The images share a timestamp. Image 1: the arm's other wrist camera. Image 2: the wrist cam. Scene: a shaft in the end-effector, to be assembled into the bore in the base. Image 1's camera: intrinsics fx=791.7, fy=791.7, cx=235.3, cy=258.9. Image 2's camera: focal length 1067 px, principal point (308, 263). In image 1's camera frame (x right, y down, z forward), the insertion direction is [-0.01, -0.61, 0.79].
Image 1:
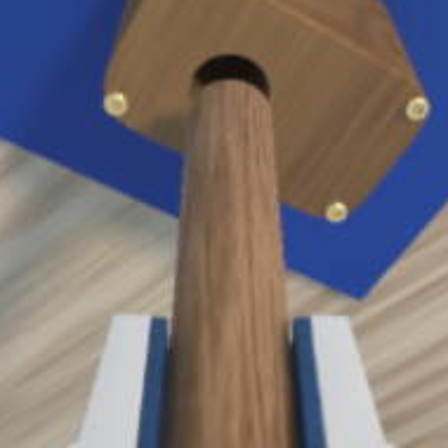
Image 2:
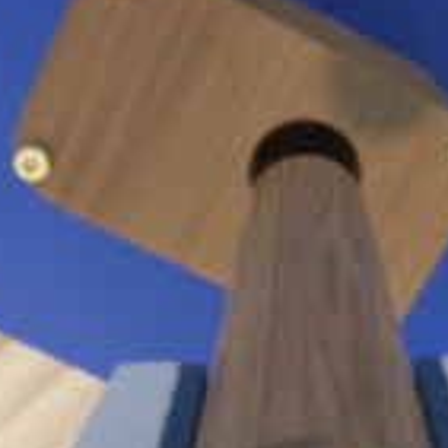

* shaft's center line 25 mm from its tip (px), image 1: (229, 179)
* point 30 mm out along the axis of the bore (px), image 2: (305, 223)
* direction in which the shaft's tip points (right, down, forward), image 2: [-0.01, -0.28, 0.96]
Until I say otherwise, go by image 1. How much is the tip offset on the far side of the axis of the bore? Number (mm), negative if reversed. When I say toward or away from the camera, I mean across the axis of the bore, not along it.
-2.1
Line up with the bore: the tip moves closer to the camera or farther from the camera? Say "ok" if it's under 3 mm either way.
ok
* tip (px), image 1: (229, 118)
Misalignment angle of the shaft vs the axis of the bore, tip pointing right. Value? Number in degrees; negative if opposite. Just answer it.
0
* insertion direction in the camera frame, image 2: [-0.01, -0.31, 0.95]
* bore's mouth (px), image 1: (229, 92)
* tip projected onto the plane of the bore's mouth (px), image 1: (229, 84)
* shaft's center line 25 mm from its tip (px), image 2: (307, 257)
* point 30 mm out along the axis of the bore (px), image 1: (229, 153)
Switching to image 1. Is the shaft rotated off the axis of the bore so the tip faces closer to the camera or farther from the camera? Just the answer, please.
closer
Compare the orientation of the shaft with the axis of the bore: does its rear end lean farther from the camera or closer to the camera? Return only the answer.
farther
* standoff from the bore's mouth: 17.8 mm
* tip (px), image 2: (305, 214)
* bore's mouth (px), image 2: (304, 175)
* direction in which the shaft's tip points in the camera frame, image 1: [-0.01, -0.64, 0.77]
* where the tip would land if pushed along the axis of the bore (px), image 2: (305, 187)
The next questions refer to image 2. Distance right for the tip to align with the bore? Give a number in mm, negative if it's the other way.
-0.1
